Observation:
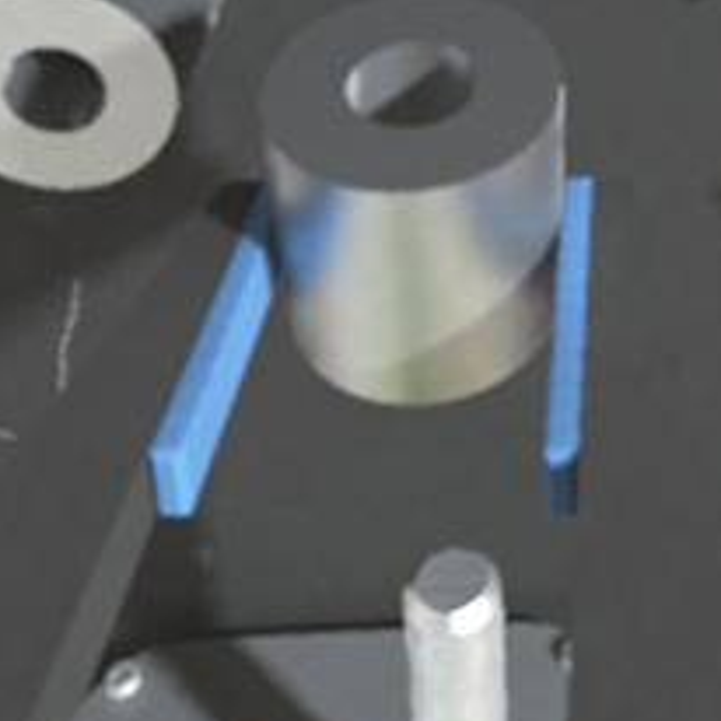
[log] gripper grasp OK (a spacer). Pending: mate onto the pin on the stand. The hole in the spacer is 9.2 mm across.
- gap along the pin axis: 36 mm
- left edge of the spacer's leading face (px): [289, 306]
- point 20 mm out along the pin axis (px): [441, 413]
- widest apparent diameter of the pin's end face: 74 px
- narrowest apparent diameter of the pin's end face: 63 px
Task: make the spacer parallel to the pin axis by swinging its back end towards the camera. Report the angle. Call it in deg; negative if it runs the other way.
-7
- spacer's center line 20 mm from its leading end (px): [413, 94]
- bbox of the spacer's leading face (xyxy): [290, 190, 563, 406]
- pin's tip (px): [451, 580]
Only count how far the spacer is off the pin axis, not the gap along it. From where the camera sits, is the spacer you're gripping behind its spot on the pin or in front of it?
In front
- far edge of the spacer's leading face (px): [422, 190]
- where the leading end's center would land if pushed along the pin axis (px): [448, 608]
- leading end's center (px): [428, 289]
